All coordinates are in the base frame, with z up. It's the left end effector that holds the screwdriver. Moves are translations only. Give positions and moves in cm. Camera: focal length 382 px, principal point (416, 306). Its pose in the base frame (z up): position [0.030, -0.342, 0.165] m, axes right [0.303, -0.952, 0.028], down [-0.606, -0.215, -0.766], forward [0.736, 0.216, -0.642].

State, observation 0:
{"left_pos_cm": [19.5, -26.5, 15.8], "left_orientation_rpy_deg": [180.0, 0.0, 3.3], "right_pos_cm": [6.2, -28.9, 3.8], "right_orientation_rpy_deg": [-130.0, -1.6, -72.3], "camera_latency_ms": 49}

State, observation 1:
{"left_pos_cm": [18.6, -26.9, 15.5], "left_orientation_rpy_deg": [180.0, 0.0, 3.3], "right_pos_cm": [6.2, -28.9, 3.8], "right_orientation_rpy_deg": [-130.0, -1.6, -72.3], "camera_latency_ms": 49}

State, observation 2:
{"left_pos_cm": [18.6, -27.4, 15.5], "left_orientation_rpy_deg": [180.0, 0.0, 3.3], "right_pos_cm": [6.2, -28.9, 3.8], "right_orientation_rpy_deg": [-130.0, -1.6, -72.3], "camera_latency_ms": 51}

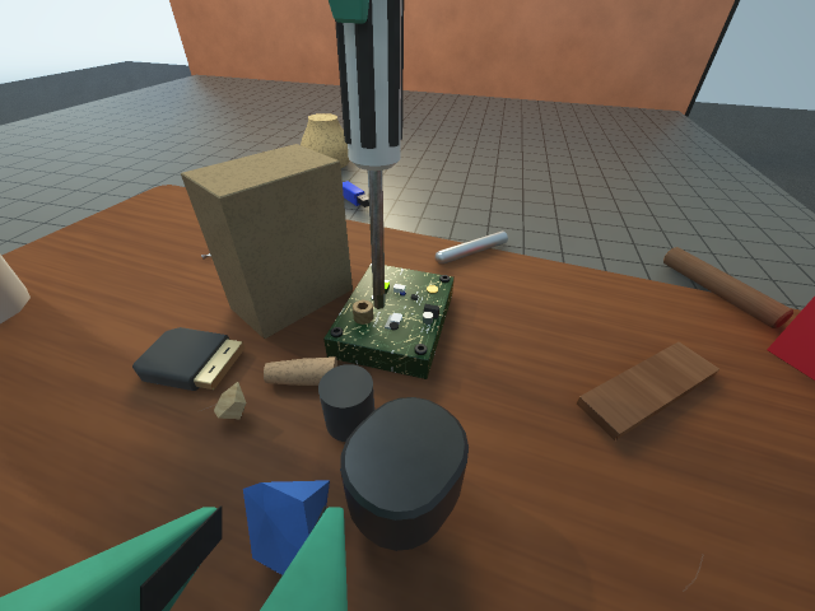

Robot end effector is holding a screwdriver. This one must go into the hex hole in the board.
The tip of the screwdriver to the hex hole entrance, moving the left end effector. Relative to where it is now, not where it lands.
[-0.1, 1.0, -0.2]
